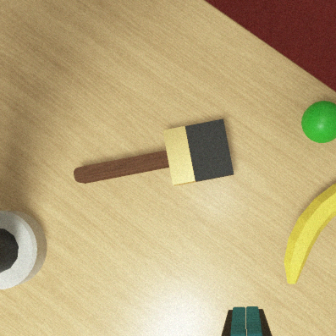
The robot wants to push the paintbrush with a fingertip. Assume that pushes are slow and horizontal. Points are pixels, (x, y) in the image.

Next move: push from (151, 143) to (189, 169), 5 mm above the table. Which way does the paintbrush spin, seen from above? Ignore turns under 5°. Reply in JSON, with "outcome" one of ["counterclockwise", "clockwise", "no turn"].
{"outcome": "no turn"}
